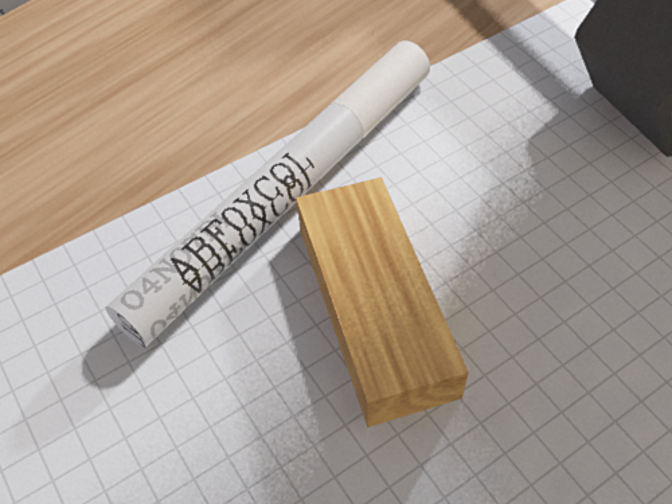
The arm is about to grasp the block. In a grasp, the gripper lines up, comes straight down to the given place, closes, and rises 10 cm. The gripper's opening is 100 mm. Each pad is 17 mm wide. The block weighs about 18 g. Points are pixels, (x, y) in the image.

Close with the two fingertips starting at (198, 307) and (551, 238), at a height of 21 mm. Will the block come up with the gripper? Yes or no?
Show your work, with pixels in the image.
Way in: clear.
Between the pads: nothing. They close 5 mm short of it.
Answer: No
